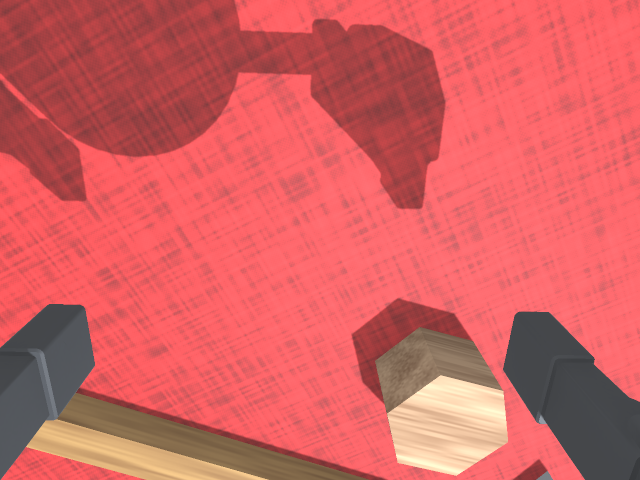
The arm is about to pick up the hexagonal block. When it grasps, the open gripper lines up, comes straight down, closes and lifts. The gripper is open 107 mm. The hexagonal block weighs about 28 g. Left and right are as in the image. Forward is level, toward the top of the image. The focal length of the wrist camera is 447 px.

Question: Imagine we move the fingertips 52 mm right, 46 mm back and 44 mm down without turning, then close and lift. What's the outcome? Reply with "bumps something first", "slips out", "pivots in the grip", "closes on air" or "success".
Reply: success

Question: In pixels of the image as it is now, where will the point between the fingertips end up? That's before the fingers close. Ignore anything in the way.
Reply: (441, 376)
